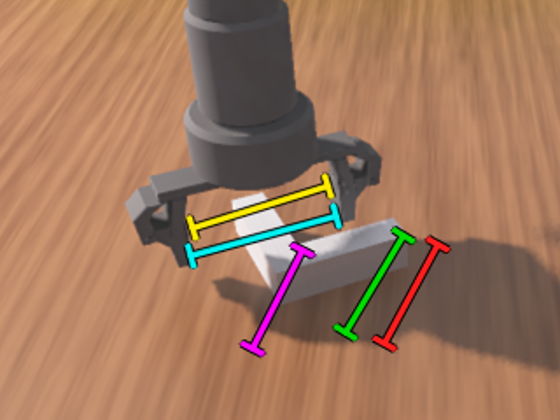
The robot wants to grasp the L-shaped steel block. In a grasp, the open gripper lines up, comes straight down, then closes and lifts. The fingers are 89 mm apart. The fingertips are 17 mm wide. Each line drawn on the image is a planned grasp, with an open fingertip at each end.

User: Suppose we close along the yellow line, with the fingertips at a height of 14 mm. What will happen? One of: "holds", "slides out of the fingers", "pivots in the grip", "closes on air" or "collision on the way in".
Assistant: pivots in the grip
